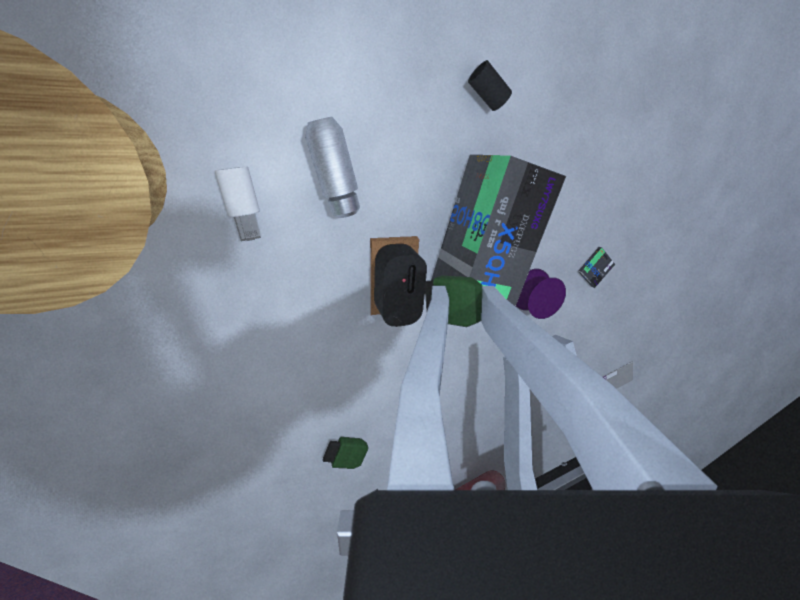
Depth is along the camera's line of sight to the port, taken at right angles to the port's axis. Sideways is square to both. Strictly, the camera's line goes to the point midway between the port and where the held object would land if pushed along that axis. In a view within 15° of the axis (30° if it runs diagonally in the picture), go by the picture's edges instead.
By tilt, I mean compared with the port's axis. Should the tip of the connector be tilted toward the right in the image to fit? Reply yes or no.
yes
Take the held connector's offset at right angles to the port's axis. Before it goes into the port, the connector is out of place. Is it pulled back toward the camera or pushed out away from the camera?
Pulled back
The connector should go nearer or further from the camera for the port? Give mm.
Further, 2.5 mm.
